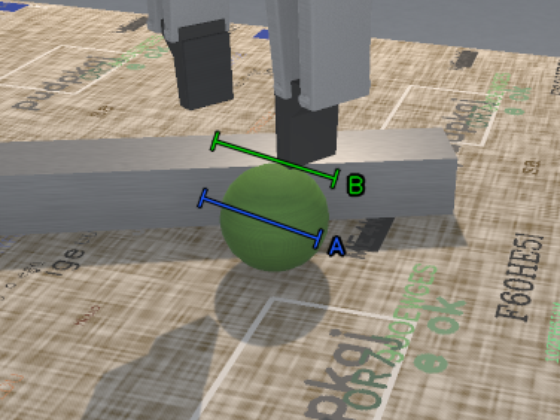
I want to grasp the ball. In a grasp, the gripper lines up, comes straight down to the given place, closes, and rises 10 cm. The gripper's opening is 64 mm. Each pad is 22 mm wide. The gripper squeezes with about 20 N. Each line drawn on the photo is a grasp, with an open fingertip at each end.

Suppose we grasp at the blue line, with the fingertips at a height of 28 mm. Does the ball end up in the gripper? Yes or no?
Yes
